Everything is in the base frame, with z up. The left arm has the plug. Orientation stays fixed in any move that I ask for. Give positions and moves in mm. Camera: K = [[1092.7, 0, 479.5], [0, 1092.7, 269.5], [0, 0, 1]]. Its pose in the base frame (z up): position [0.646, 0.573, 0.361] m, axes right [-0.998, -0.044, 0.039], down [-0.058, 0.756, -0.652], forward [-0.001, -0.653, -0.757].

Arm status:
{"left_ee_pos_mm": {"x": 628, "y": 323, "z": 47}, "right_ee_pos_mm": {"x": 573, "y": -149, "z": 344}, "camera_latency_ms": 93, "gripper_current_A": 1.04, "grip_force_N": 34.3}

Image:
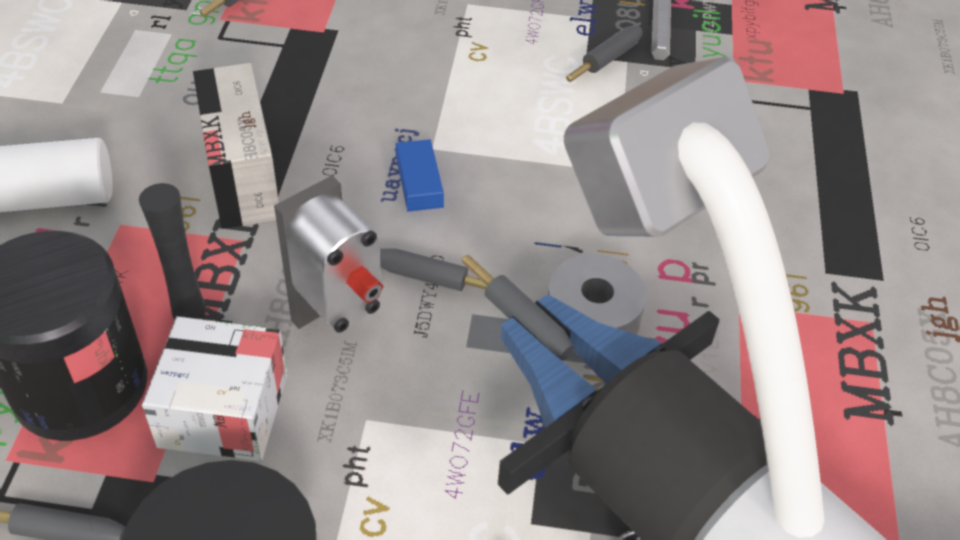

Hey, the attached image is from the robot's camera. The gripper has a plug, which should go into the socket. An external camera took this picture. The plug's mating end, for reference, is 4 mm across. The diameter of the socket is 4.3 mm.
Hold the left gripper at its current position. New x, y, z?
{"x": 628, "y": 323, "z": 47}
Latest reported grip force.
34.3 N
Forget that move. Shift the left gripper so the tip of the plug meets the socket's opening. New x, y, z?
{"x": 661, "y": 341, "z": 44}
